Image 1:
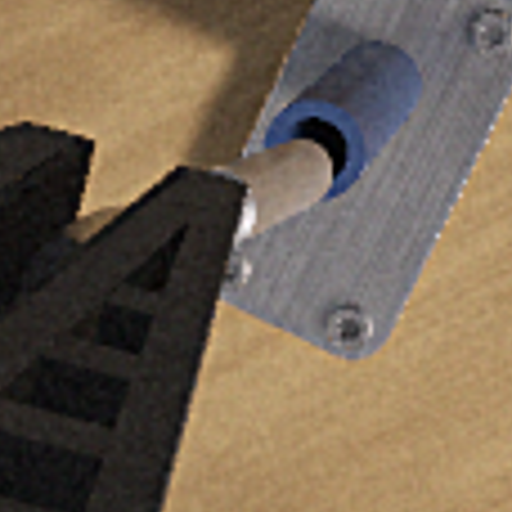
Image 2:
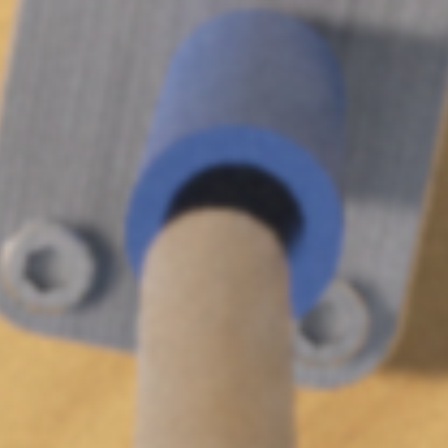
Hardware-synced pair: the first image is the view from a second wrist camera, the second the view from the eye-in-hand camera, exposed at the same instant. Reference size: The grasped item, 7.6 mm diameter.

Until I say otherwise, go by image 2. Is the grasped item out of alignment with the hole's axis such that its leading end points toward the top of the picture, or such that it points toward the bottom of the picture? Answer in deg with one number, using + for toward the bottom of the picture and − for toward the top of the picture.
-8

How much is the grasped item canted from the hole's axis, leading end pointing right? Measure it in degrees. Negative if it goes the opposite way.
-2

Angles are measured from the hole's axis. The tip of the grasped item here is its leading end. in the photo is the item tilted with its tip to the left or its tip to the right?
left
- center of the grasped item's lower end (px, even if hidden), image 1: [301, 172]
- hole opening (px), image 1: [314, 150]
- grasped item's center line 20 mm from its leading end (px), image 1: [253, 193]
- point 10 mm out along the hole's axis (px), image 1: [293, 172]
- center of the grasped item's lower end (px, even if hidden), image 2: [215, 272]
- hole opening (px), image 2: [234, 231]
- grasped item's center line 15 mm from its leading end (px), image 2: [215, 393]
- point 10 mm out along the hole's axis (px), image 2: [227, 277]
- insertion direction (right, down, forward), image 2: [0.01, -0.19, 0.98]
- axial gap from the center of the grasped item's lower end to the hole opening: 9.1 mm
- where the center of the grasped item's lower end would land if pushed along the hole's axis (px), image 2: [222, 231]
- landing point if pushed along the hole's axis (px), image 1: [319, 152]

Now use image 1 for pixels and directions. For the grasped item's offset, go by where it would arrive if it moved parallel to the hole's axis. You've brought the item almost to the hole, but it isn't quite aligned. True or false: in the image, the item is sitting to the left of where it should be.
False
